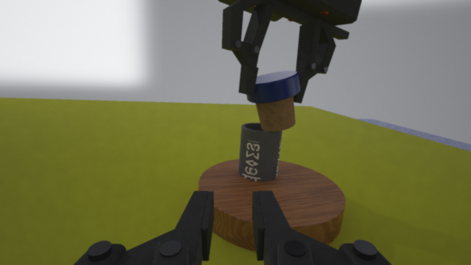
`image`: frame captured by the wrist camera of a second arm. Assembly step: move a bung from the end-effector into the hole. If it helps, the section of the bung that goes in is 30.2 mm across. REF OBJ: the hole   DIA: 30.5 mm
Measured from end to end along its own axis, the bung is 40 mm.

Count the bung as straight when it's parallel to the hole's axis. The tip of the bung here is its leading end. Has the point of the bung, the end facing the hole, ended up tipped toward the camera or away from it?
Away from it
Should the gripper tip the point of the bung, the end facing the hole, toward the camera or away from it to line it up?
Toward the camera
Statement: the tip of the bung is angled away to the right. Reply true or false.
true
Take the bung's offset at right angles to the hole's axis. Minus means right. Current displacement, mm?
-13.6 mm
